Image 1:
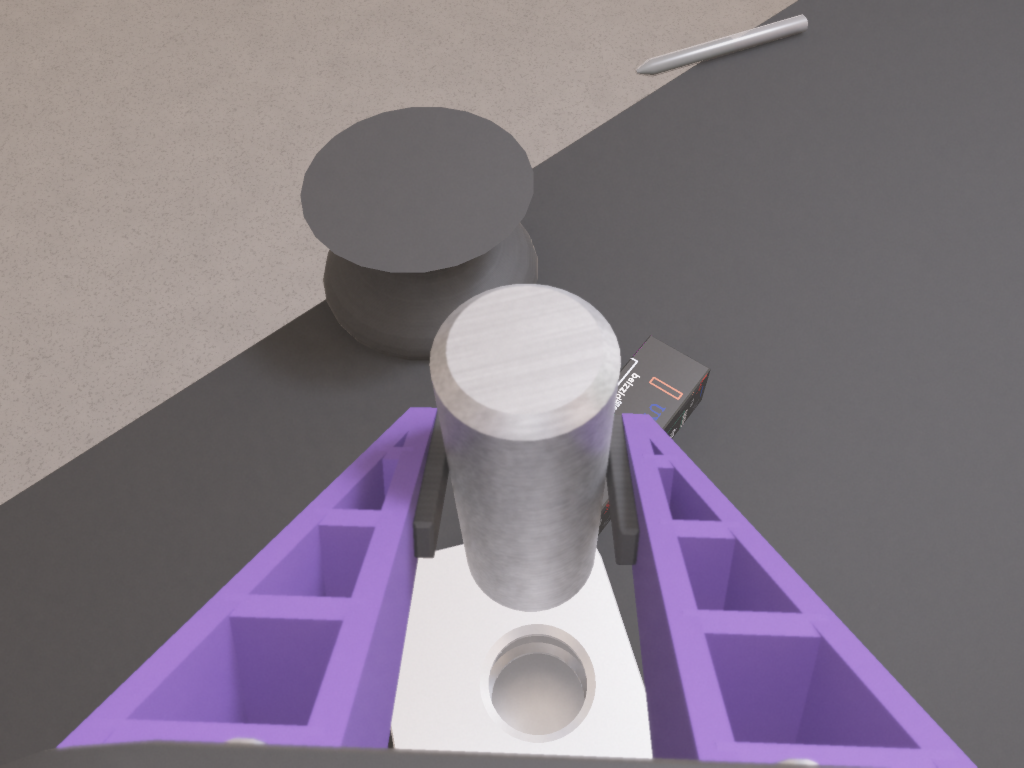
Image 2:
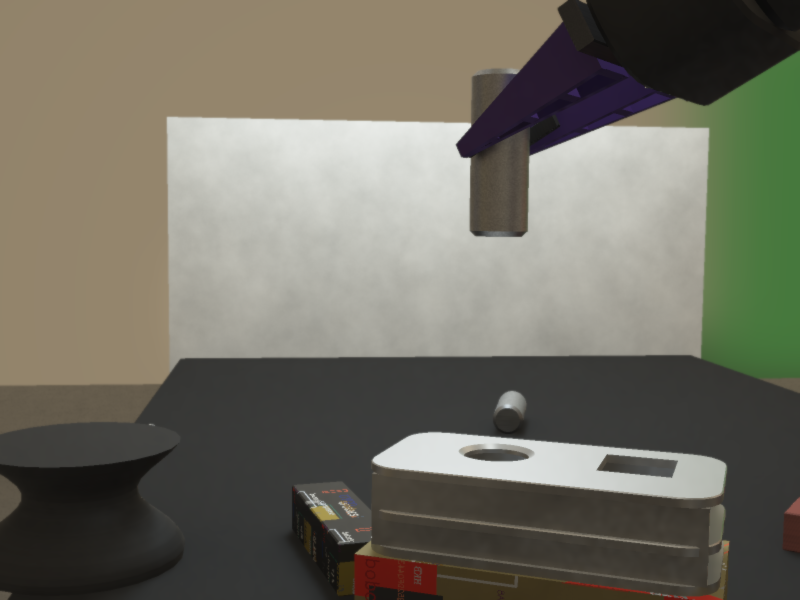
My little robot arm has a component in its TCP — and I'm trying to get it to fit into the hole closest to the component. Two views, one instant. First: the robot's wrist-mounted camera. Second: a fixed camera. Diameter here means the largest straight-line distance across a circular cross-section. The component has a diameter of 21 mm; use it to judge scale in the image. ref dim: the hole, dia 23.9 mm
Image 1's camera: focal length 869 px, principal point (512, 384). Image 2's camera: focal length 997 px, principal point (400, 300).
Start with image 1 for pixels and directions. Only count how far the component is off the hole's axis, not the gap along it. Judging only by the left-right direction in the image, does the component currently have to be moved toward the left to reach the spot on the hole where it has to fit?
No
